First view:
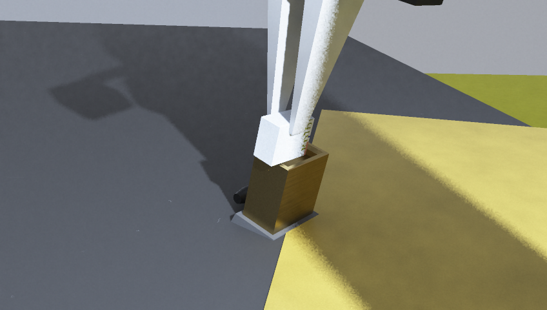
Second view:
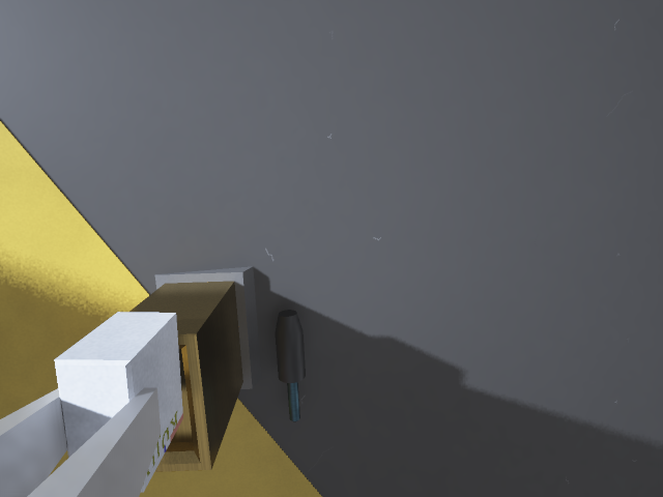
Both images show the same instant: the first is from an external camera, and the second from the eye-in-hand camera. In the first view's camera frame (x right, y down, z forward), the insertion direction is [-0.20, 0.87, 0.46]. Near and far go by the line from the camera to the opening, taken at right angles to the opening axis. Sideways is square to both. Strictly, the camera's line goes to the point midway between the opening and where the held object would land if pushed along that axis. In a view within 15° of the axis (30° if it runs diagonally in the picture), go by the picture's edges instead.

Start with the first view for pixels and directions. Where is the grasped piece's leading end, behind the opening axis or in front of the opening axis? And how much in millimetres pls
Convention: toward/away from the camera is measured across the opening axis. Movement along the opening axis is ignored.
9.0 mm in front
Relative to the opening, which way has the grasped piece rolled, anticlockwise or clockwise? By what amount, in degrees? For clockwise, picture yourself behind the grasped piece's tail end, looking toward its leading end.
3° clockwise
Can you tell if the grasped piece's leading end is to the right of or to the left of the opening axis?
Left
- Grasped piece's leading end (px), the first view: (279, 156)
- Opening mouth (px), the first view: (293, 152)
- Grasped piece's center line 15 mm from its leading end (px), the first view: (285, 130)
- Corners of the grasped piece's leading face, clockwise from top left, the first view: (255, 156), (287, 146), (303, 155), (270, 166)
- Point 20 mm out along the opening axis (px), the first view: (301, 118)
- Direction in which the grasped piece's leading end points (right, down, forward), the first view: [-0.20, 0.87, 0.46]
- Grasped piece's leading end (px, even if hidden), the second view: (152, 365)
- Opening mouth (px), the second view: (155, 407)
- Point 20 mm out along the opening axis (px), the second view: (113, 470)
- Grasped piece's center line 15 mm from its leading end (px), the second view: (121, 403)
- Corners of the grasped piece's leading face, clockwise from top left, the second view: (122, 313), (174, 314), (181, 414), (132, 413)
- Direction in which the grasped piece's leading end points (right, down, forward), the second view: [-0.02, -0.22, 0.97]
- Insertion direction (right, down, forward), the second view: [-0.02, -0.22, 0.97]
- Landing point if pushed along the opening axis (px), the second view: (153, 365)
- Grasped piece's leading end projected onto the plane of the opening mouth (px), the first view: (279, 156)
